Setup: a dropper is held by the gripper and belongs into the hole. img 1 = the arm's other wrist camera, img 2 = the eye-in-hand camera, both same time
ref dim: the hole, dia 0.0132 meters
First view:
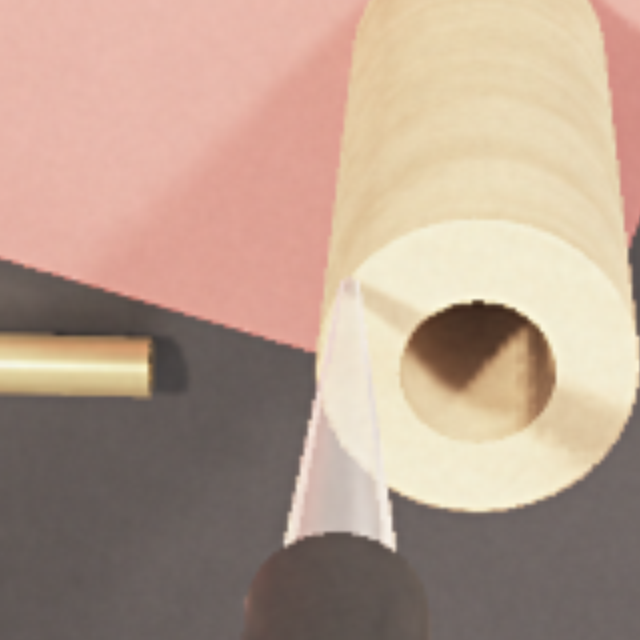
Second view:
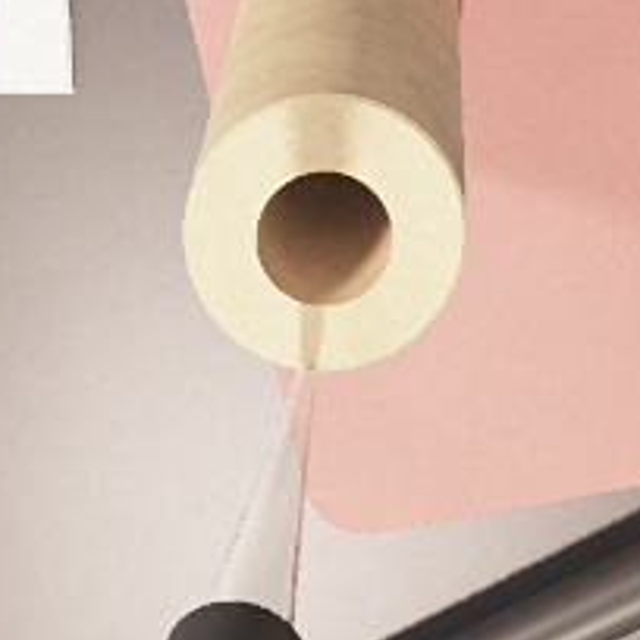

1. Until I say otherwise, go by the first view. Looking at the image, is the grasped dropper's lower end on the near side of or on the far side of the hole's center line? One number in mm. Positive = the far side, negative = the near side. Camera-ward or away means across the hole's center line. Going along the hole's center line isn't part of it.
-7.3
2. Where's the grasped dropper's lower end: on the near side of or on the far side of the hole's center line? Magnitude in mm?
near side, 7.3 mm
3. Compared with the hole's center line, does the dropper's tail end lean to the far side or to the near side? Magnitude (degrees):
near side, 3 deg
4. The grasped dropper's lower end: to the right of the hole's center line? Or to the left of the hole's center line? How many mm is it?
left, 10.9 mm
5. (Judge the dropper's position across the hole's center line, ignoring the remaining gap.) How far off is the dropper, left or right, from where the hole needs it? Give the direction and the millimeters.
10.9 mm left
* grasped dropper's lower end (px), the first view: [349, 286]
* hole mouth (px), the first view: [477, 373]
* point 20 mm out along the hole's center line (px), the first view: [477, 493]
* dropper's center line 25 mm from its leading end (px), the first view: [344, 419]
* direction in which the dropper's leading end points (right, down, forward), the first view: [-0.01, -0.56, 0.83]
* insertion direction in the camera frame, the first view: [0.02, -0.60, 0.80]
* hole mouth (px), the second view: [324, 240]
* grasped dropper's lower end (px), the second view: [308, 369]
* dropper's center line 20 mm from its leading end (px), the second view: [285, 463]
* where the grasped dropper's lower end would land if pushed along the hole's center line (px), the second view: [308, 368]
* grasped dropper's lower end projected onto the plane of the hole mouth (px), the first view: [349, 285]
